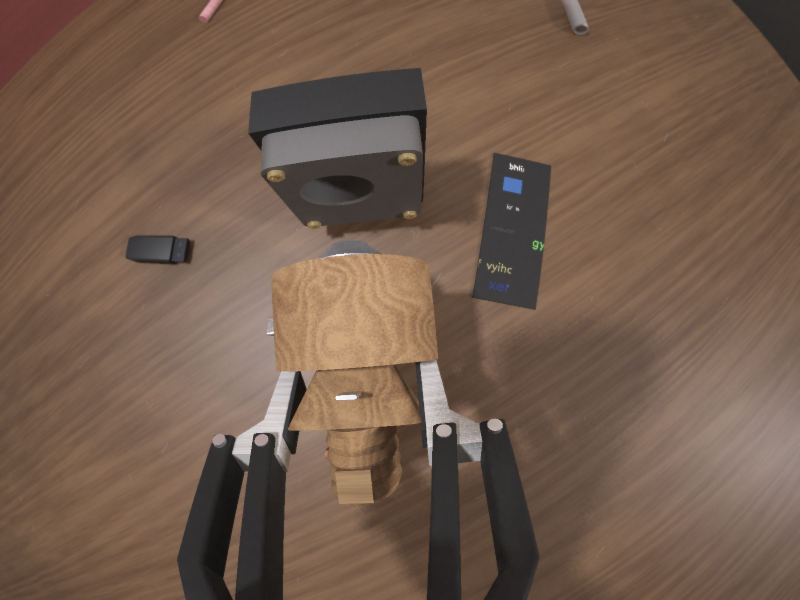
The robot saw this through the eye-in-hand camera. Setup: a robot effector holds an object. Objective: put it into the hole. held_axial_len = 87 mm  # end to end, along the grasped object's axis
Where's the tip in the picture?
(348, 245)

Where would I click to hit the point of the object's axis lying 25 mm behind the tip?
(353, 312)

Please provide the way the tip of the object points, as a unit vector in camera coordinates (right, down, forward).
[-0.09, -0.99, 0.13]

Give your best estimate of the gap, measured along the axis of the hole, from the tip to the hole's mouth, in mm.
24 mm

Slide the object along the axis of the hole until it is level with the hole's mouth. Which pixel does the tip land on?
(345, 186)

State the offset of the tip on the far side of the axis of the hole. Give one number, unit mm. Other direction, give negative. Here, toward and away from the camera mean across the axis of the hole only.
-5

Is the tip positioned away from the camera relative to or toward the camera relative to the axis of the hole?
toward
